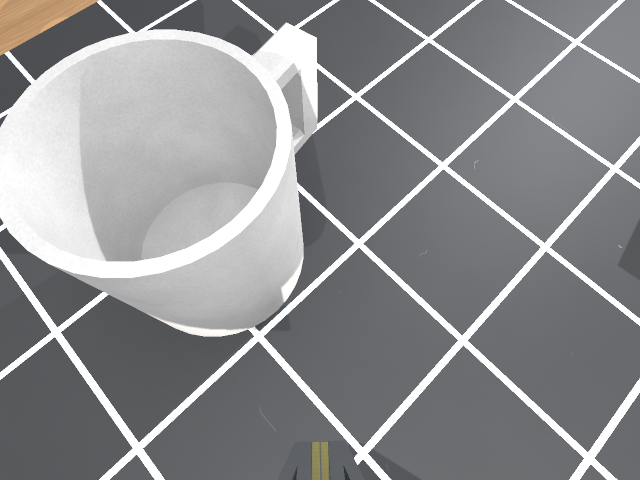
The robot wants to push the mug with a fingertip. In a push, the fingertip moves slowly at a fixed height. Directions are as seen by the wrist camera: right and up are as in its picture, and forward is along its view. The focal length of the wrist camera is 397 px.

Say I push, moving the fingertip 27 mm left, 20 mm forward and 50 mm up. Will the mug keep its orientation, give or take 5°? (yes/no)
yes

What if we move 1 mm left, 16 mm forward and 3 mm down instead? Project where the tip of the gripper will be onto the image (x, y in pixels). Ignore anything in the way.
(315, 431)
